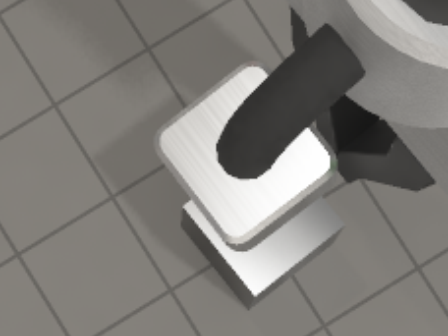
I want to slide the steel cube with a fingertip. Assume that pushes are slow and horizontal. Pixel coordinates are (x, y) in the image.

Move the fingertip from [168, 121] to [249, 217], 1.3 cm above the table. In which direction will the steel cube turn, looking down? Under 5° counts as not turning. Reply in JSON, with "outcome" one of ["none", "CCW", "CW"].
{"outcome": "none"}
